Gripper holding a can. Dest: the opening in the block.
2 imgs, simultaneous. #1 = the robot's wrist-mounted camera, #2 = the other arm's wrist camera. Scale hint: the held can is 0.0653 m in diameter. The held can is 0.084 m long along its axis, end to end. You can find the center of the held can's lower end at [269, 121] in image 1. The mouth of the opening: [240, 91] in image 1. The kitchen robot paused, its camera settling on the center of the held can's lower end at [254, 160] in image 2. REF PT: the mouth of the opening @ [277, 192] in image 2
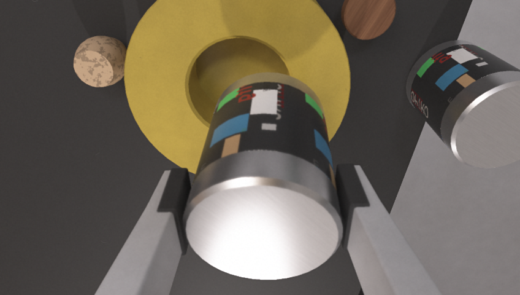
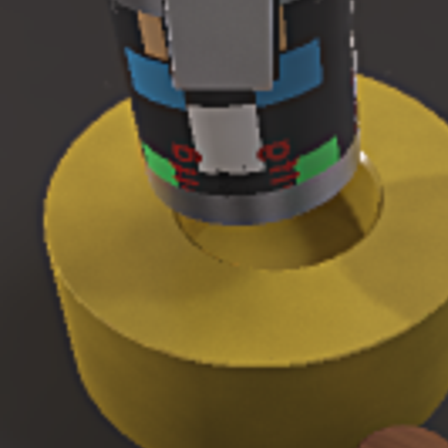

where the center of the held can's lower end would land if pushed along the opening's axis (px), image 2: [257, 230]
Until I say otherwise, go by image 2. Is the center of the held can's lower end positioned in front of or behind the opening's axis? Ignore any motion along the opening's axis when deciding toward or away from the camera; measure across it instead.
in front
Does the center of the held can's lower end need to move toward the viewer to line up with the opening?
no
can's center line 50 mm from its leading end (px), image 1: [265, 179]
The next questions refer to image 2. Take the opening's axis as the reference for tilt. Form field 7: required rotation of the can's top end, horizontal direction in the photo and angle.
Right, 5°
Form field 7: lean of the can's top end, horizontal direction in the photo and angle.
Left, 5°
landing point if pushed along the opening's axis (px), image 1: [267, 99]
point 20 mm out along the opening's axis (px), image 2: [276, 147]
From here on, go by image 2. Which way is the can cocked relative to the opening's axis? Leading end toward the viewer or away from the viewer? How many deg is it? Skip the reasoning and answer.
toward, 4°
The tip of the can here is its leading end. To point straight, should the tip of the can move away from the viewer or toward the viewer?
away
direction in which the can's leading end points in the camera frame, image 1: [0.05, -0.63, 0.77]
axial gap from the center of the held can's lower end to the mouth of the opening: 30.1 mm
